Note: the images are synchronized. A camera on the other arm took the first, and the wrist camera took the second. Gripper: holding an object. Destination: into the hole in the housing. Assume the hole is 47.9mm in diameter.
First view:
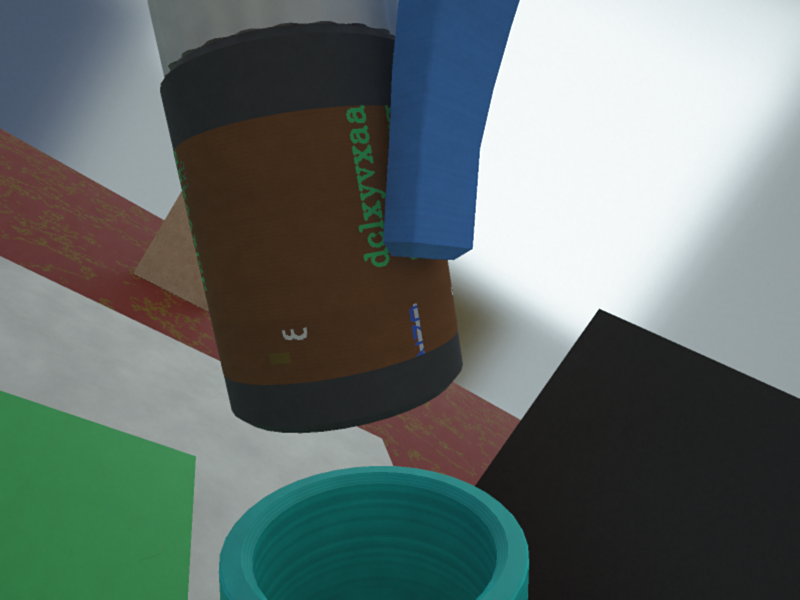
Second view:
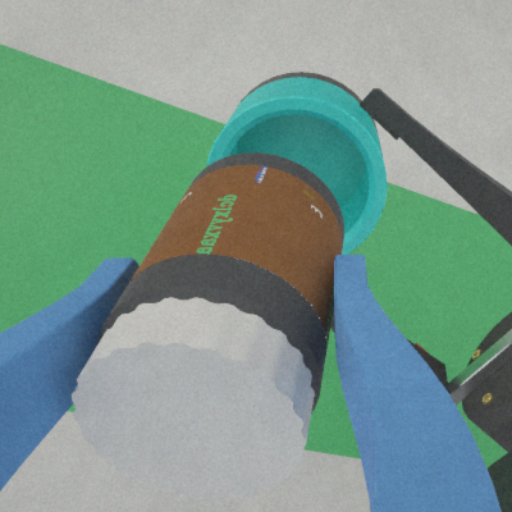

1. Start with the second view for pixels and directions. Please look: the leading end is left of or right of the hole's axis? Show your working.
Leading end at (264, 223), hole at (296, 188)
Gap along the axis ≈ 28.4 mm
Pushed straight in, it lands at (274, 188)
Its miss has a component of 21.8 px left
Scale that way ≈ 3.07 px/mm
Offset = 21.8 / 3.07 = 7.1 mm
Answer: Left
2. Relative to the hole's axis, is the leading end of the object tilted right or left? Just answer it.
Right
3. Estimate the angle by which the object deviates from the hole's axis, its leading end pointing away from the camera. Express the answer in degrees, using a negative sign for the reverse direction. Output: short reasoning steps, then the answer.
Leading end at (264, 223)
50 mm back along its center line: (220, 343)
If it were straight, that would be at (238, 319)
The difference has a component of 28.9 px away from the camera
At about 3.83 px/mm, that's 28.9 / 3.83 = 7.5 mm
Its rear end leans asin(7.5 / 50) = 9° that way, so its leading end points towards the camera
Answer: -9
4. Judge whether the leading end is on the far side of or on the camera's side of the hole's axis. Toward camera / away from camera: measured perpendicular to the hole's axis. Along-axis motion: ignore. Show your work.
The second view: leading end at (264, 223), hole at (296, 188)
The first view: leading end at (350, 387), hole at (375, 532)
Let g be the gap along the axis, d the offset away from the second view's camera, and s the offset to the right in the second view
s ≈ -7.1 mm
In the second view it looks 11.7 mm out along the axis: 0.36 g + 0.93 d + 0.05 s = 11.7
In the first view it looks 27.0 mm out along the axis: 0.85 g - 0.24 d - 0.48 s = 27.0
Solving: g = 28.3 mm, d = 2.0 mm
Answer: Far side
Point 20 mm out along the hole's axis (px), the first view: (374, 437)
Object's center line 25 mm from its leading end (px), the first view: (328, 266)
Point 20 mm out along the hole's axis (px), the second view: (292, 212)
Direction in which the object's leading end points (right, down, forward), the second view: [0.08, -0.56, 0.82]
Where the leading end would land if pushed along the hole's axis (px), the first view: (352, 517)
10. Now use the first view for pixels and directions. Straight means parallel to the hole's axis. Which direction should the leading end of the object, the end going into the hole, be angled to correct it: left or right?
left
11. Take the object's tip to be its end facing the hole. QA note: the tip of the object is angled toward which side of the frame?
Right
